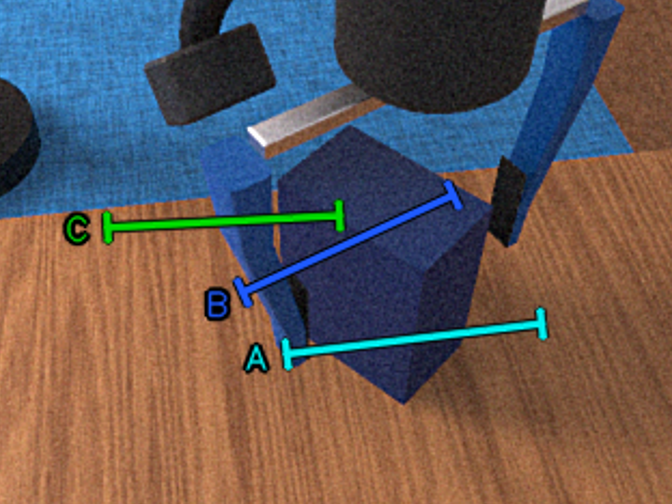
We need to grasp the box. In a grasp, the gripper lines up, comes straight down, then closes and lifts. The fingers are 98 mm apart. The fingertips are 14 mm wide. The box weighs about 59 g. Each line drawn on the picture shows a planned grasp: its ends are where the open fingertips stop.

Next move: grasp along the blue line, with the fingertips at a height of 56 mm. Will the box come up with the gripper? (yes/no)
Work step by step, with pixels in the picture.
Open fingertips: (242, 292) and (453, 195)
Way in: clear.
The fingers overlap it by 29 mm from their tips.
Width at the pads: 47 mm
Once gripped, the pads press on it about 15° from head-on.
Weight: about 59 g
Center of mass: (377, 269), 9 mm horizontally from the middle of where it's gripped
The pads can hold that.
Answer: yes
